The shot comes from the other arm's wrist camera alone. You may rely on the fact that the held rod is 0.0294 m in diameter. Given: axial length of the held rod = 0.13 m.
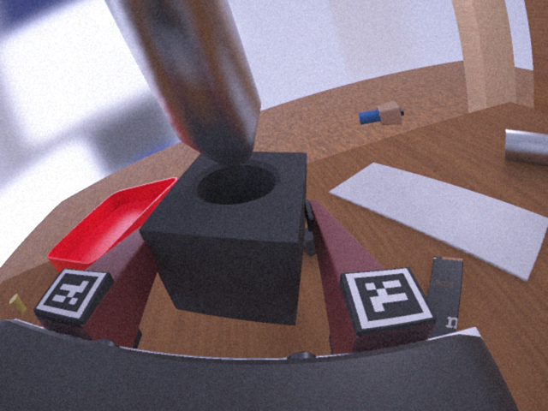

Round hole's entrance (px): (235, 178)
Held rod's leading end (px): (235, 153)
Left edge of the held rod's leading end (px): (217, 159)
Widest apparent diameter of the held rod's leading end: 38 px
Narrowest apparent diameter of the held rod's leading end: 23 px
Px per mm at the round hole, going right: 2.7
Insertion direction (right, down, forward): [0.04, 0.82, 0.57]
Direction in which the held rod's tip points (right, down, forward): [0.23, 0.60, 0.77]
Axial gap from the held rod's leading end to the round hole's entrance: 8.6 mm
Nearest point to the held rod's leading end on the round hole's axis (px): (232, 157)
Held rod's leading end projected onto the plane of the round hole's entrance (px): (237, 174)

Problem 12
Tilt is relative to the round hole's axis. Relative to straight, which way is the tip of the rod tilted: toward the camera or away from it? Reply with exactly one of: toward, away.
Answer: away

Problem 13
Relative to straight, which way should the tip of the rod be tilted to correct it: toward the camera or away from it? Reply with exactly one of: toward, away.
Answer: toward

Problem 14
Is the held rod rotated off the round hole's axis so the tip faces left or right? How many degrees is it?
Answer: 14° right

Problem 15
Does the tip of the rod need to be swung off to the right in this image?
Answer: No.

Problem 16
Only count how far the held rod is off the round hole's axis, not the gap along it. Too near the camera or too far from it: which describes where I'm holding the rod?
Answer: Too far from it.

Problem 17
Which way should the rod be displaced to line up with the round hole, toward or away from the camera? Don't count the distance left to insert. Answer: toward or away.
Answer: toward
